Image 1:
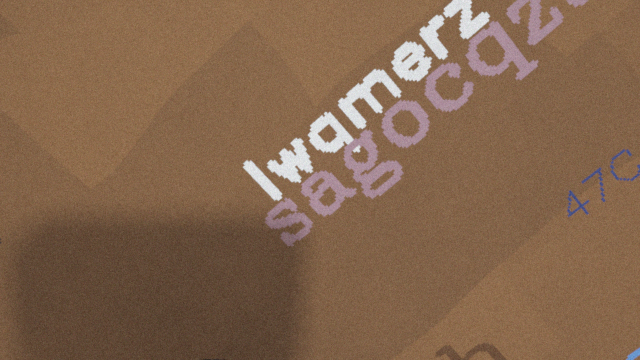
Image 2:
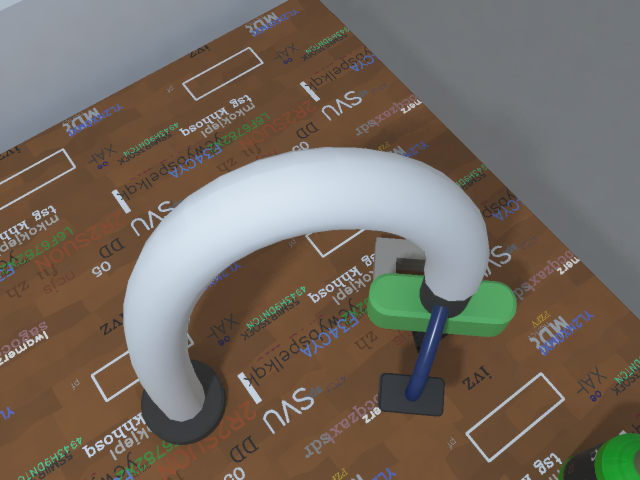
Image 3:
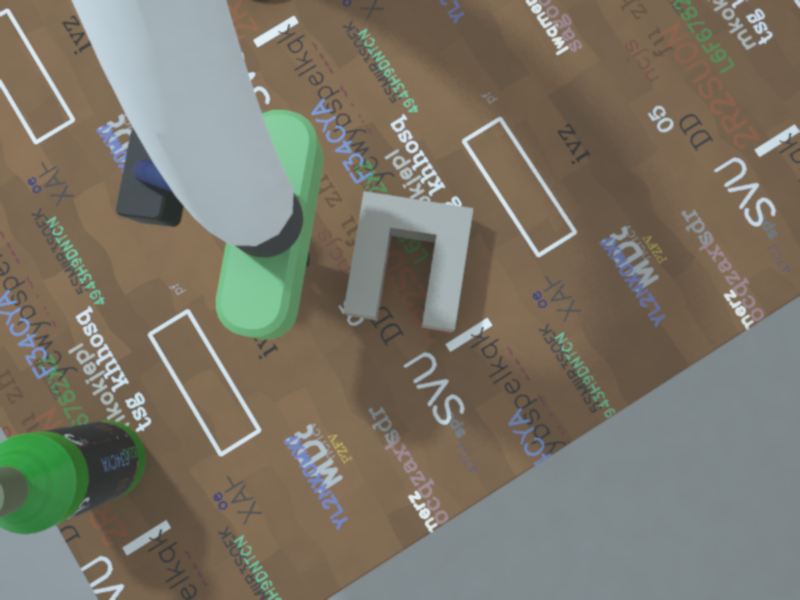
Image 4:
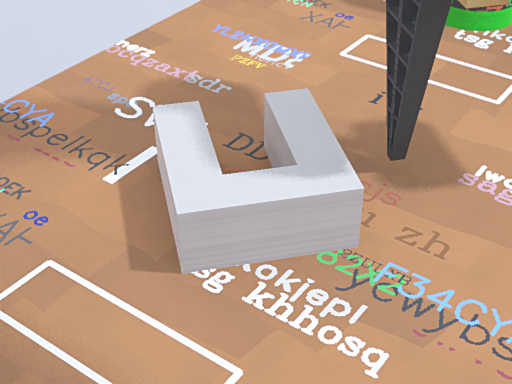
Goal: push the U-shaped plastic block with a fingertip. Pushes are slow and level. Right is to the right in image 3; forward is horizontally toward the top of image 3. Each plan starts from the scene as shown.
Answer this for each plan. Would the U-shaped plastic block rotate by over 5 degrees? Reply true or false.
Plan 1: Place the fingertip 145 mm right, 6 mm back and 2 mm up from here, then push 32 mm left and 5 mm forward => false
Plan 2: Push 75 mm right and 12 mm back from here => true
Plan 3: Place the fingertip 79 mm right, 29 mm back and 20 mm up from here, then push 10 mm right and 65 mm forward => false
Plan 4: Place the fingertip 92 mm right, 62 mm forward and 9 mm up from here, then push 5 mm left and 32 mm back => false
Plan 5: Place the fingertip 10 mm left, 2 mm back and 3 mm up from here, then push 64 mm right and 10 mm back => true
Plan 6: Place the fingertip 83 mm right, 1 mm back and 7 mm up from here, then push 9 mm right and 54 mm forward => false
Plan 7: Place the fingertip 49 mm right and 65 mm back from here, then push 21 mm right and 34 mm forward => false
